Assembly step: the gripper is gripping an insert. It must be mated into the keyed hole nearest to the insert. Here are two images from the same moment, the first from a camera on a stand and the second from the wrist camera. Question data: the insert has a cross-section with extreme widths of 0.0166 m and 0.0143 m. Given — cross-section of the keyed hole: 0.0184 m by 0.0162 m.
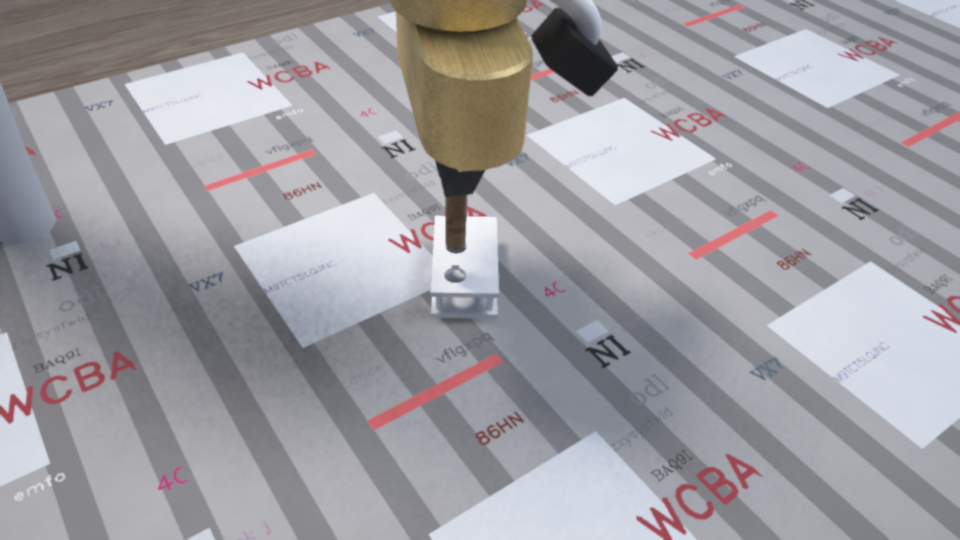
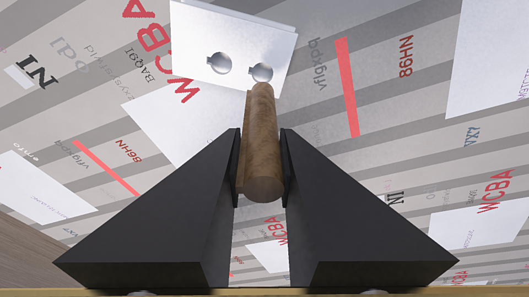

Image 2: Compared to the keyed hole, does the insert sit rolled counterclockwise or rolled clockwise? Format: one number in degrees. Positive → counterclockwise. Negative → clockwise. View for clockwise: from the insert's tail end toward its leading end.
+12
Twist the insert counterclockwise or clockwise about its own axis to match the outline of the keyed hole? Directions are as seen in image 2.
Clockwise
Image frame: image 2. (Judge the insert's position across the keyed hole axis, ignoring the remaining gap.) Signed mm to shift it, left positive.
1.2 mm
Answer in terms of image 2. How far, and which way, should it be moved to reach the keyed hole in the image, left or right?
1.2 mm left
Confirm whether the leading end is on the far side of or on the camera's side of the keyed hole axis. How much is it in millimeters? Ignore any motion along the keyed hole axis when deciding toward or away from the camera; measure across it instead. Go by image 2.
Far side, 0.1 mm
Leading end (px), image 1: (455, 242)
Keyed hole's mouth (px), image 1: (455, 275)
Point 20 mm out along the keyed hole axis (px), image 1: (455, 254)
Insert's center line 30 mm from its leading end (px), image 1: (456, 209)
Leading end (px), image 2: (262, 92)
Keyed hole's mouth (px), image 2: (262, 73)
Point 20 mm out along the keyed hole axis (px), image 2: (261, 84)
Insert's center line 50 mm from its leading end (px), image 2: (262, 141)
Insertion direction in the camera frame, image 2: [0.03, -0.63, 0.78]
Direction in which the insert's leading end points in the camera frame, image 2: [-0.01, -0.63, 0.78]
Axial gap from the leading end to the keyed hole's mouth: 32.0 mm
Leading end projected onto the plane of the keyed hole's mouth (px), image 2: (263, 74)
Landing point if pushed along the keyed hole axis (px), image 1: (455, 276)
